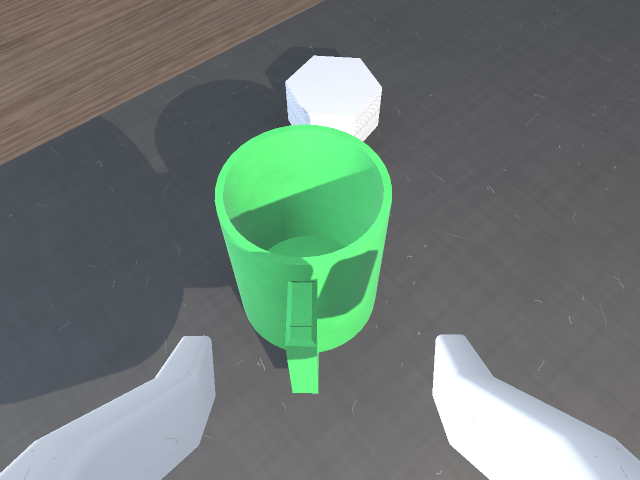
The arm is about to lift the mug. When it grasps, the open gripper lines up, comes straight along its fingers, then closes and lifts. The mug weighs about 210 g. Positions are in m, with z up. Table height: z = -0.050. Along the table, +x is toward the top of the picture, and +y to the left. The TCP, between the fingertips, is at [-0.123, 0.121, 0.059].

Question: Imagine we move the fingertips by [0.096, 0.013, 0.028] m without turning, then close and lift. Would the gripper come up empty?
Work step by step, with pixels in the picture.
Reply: Open fingertips: [193, 88] and [382, 86]
Their height above the table: 0.137 m
Way in: clear.
Between the pads: nothing. They close 0.048 m to the side of it.
Answer: Yes.

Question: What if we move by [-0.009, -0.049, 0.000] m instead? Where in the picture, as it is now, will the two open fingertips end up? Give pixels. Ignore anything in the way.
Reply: [372, 395] and [599, 394]

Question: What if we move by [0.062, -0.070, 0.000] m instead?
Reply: [417, 208] and [602, 207]

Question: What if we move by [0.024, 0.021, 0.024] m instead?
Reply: [138, 264] and [367, 263]

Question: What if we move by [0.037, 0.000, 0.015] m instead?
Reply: [217, 244] and [428, 243]

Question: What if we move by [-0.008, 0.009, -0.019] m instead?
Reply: [192, 410] and [398, 409]

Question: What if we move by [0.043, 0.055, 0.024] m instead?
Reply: [41, 213] and [258, 211]

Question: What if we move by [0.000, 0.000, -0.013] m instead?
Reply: [220, 381] and [427, 380]

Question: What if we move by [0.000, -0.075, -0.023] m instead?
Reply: [438, 390] and [638, 389]
